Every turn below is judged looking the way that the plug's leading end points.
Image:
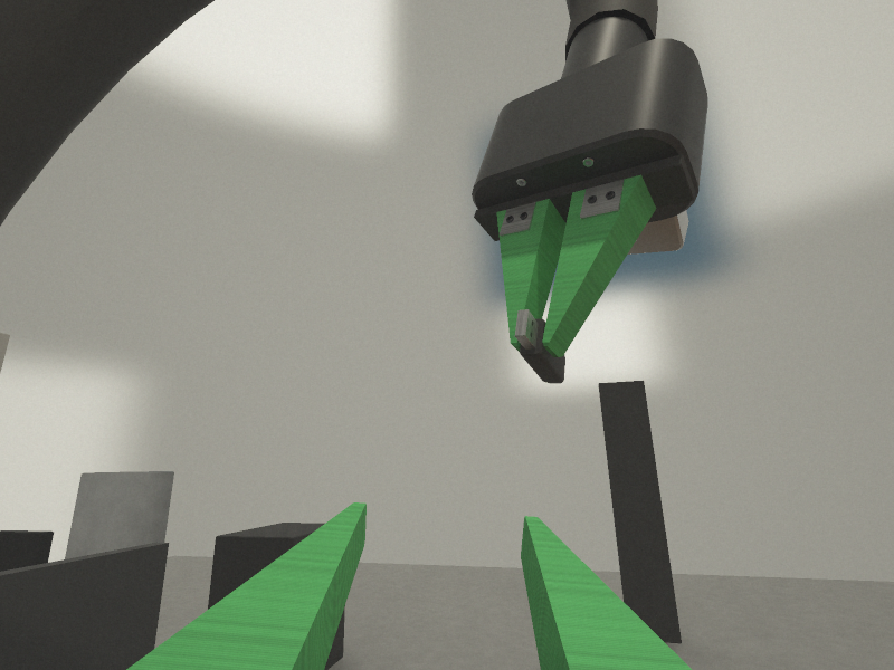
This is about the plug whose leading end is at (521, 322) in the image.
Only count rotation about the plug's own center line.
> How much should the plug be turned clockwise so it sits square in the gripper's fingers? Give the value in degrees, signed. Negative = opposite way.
-7
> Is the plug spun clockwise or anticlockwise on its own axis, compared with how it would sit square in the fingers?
clockwise
